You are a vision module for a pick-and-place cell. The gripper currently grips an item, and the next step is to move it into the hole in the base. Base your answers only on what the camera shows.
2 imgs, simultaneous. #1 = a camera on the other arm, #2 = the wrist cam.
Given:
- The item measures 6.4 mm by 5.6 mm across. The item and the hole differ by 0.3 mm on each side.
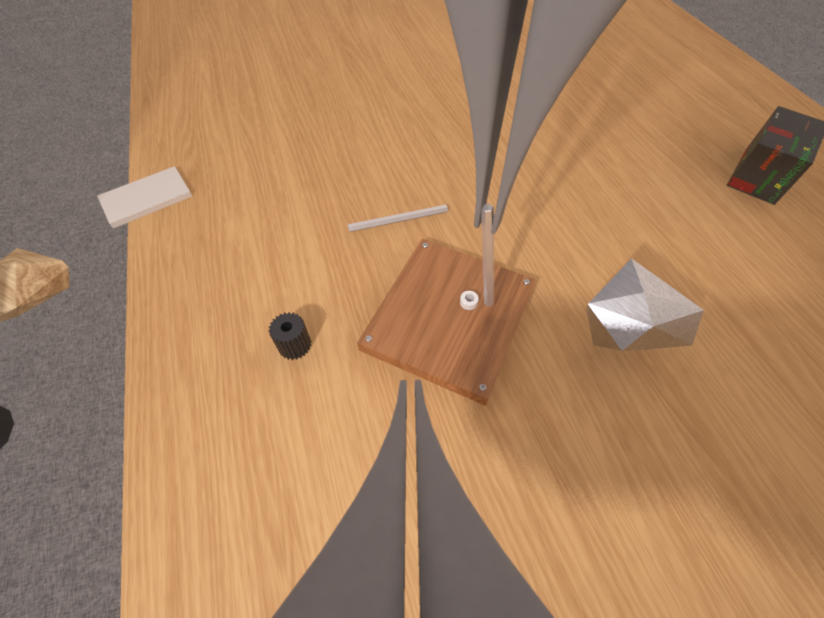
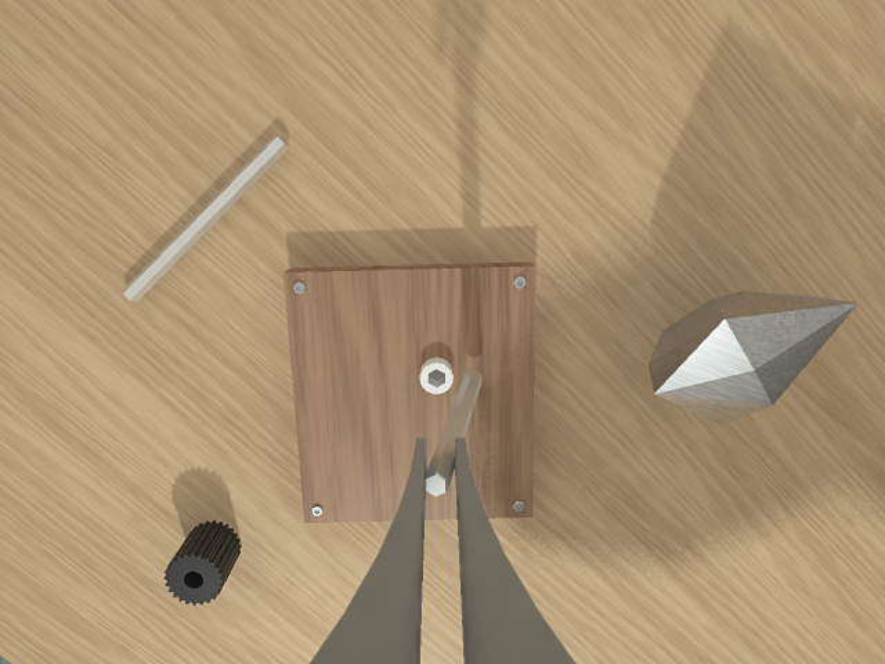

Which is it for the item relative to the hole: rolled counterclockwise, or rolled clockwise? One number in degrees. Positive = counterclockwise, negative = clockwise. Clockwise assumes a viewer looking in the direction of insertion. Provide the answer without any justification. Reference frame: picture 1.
-1.1
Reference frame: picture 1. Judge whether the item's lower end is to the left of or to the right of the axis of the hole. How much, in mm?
Right, 13.1 mm
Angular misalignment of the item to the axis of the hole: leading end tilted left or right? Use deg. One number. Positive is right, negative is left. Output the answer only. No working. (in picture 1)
9.3
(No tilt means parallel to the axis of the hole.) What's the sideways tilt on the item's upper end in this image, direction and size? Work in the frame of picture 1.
Left, 9.3°
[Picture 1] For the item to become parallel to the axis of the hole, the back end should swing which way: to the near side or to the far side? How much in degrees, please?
Near side, 1.5 degrees
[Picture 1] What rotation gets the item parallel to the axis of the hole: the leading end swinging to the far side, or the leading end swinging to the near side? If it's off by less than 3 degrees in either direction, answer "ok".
ok
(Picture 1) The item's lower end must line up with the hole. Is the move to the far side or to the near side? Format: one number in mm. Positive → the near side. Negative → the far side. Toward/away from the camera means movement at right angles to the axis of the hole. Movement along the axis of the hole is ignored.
-2.0
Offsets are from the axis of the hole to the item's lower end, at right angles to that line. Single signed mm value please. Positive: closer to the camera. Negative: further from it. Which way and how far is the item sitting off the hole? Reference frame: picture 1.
2.0
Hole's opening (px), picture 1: (469, 297)
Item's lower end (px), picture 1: (489, 303)
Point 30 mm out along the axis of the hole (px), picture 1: (475, 269)
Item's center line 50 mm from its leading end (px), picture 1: (488, 249)
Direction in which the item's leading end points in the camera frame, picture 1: [0.15, 0.59, 0.79]
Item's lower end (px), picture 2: (473, 377)
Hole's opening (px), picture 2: (436, 378)
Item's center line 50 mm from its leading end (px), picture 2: (453, 433)
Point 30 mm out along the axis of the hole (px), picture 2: (436, 408)
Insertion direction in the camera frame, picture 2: [0.00, -0.25, 0.97]
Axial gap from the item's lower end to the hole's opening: 1.4 mm
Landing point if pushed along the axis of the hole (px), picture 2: (473, 376)
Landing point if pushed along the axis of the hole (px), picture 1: (488, 304)
